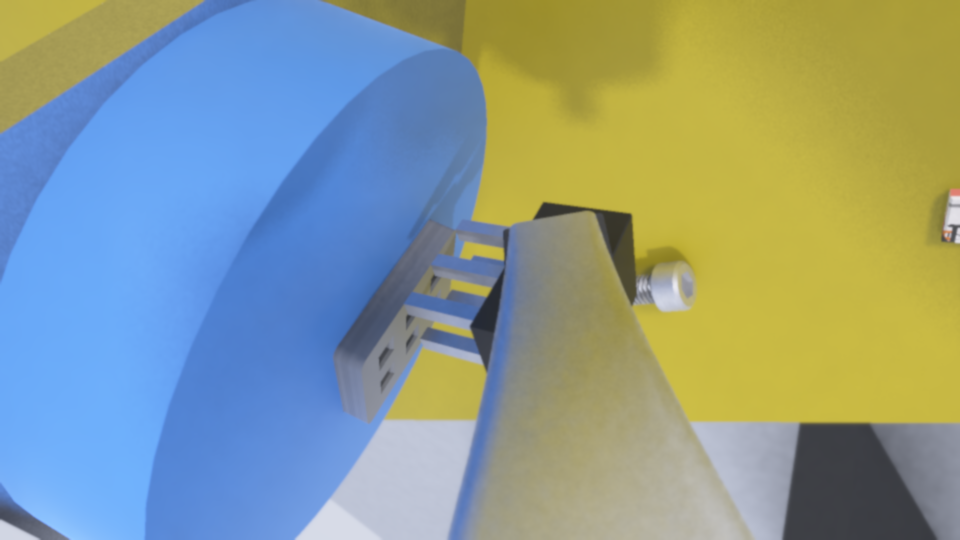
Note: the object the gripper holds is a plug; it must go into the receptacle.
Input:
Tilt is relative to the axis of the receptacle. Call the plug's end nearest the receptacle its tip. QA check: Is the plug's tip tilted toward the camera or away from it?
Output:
The tip is tilted 18.0° away from the camera.

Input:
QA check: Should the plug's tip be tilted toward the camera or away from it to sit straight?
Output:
The tip should be tilted 18.0° toward the camera.

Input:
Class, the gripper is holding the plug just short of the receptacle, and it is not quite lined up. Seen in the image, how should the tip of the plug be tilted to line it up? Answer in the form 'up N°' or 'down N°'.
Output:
up 9.7°

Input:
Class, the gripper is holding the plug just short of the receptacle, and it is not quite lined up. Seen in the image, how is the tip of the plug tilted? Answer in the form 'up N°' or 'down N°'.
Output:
down 9.7°

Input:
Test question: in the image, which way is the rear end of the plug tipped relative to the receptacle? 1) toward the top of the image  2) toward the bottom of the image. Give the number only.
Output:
1

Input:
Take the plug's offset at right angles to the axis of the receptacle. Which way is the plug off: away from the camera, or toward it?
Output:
toward

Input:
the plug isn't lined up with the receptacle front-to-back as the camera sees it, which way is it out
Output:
forward, toward the camera

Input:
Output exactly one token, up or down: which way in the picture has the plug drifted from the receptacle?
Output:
up
